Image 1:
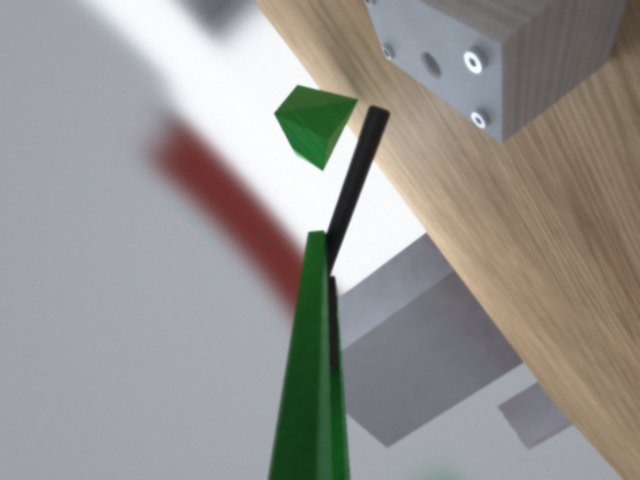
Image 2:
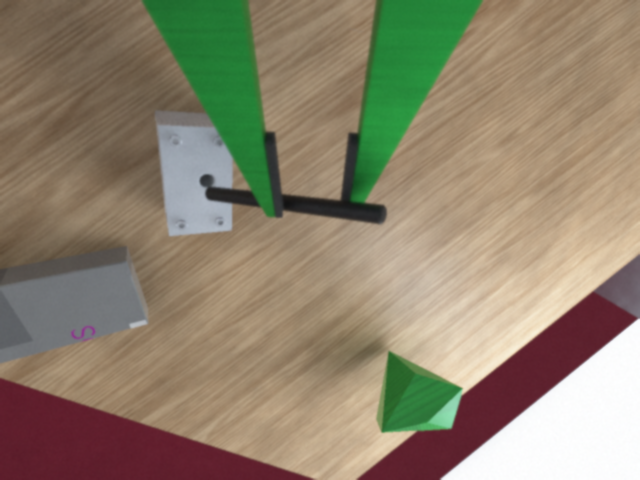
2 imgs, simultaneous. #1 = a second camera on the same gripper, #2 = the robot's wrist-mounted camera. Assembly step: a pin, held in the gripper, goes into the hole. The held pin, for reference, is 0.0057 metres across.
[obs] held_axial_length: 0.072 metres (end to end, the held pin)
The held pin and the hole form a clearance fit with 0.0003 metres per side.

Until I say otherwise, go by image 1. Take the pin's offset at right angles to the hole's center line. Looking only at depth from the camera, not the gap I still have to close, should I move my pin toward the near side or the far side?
Toward the far side.

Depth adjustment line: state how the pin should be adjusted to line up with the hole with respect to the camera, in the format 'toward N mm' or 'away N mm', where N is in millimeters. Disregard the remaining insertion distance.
away 2 mm

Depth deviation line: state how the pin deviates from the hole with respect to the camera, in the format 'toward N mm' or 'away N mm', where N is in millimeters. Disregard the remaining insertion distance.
toward 2 mm

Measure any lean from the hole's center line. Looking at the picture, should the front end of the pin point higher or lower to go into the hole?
lower

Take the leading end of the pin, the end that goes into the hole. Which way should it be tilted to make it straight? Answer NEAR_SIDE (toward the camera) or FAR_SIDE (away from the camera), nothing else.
FAR_SIDE
